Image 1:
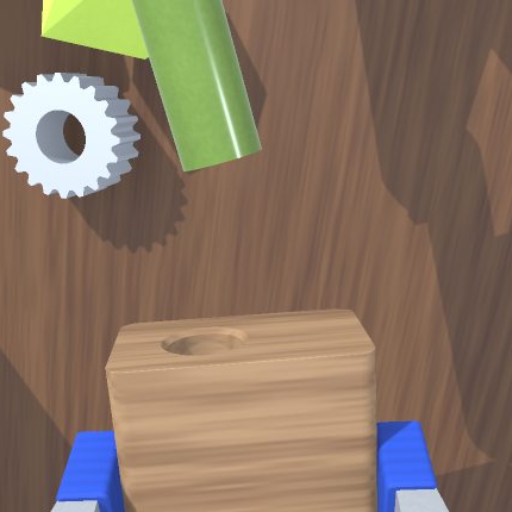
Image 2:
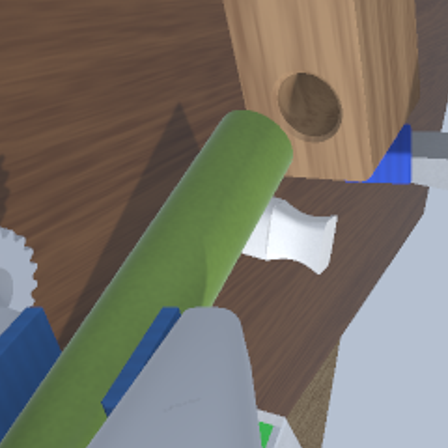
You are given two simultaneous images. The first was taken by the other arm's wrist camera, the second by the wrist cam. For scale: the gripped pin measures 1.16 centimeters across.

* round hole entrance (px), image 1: [204, 340]
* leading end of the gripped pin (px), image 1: [222, 159]
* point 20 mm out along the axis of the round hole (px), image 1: [193, 214]
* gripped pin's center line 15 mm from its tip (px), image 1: [191, 51]
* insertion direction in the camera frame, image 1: [0.05, 0.94, 0.33]
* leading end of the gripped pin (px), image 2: [256, 143]
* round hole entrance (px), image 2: [306, 107]
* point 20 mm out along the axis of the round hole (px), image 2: [265, 151]
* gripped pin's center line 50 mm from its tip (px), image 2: [95, 403]
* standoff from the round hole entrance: 28 mm
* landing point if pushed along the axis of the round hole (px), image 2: [316, 81]
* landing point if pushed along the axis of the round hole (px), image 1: [236, 343]
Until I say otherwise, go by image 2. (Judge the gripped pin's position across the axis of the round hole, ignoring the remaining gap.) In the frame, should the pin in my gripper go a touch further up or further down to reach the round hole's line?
down
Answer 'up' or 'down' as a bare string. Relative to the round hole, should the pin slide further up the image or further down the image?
down
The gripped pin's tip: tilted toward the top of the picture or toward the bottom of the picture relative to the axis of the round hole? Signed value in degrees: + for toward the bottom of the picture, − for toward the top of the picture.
-12
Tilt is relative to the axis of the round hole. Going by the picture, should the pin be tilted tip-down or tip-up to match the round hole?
tip-down
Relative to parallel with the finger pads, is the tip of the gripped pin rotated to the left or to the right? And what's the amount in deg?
right, 11°
